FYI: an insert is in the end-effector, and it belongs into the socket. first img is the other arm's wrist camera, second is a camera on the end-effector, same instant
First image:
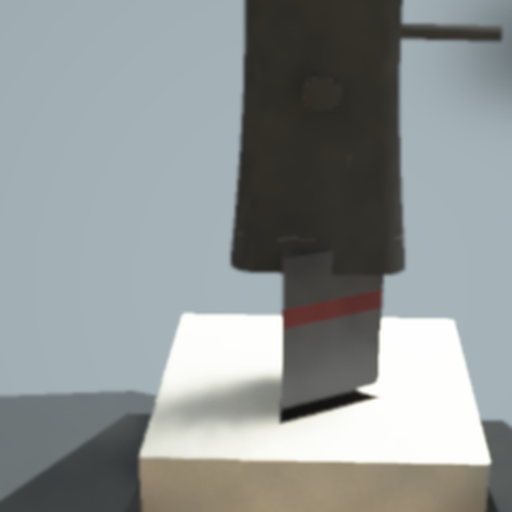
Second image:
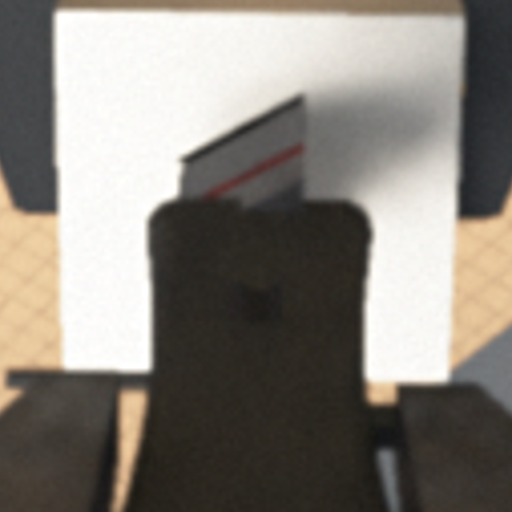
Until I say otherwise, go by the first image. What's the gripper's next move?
It's lined up and straight, so slide it straight in.
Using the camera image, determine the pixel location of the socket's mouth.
(315, 396)
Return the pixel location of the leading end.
(315, 383)
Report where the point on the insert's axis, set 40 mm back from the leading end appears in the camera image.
(322, 67)
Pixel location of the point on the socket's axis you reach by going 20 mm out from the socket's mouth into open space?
(318, 248)
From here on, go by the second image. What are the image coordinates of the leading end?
(260, 166)
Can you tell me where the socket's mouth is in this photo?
(259, 160)
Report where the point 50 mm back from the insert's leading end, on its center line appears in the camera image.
(257, 418)
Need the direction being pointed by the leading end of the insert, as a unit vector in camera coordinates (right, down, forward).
[0.00, -0.35, 0.94]
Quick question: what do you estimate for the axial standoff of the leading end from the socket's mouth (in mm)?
2 mm
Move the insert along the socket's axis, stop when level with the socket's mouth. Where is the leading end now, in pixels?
(260, 159)
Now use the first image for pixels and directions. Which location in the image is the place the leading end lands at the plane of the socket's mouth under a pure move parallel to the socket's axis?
(315, 396)
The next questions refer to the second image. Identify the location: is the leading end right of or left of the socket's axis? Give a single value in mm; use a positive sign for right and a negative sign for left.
0
